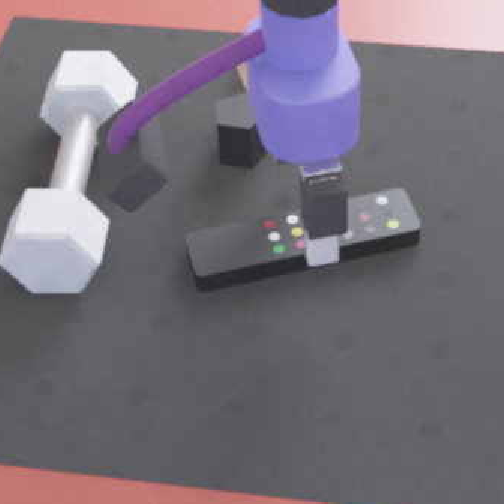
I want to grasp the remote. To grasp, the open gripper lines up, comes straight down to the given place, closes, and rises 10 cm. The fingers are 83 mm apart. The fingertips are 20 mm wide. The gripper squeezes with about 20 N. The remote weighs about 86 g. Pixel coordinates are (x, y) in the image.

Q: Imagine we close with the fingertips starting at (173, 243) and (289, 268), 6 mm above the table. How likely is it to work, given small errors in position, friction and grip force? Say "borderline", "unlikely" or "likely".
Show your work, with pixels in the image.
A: Way in: a finger hits the remote at (294, 247).
Answer: unlikely
